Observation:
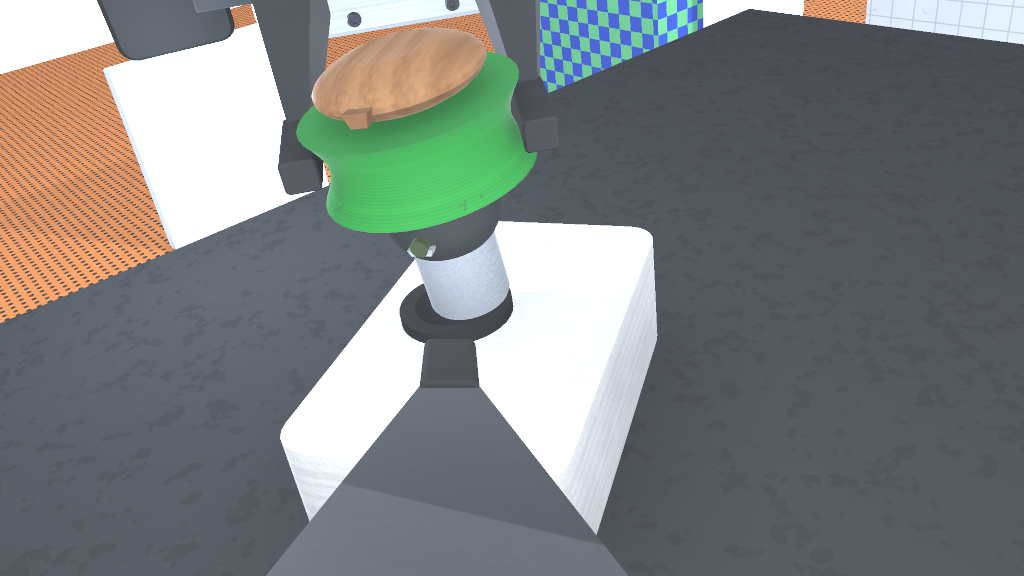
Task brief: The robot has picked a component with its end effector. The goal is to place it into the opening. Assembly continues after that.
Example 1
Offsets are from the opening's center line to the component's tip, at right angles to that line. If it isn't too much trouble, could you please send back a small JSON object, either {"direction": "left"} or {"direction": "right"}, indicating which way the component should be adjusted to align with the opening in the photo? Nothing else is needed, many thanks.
{"direction": "left"}
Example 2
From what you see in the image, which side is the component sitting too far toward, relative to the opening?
The right
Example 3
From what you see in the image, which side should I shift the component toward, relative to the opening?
The left
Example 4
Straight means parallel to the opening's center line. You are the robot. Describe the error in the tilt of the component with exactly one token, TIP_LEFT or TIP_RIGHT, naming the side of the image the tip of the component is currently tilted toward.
TIP_RIGHT
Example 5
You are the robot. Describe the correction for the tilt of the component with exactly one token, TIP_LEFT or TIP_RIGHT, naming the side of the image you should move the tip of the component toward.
TIP_LEFT
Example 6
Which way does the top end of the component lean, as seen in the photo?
Left
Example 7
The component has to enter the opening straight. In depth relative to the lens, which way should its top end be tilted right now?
Away from the lens
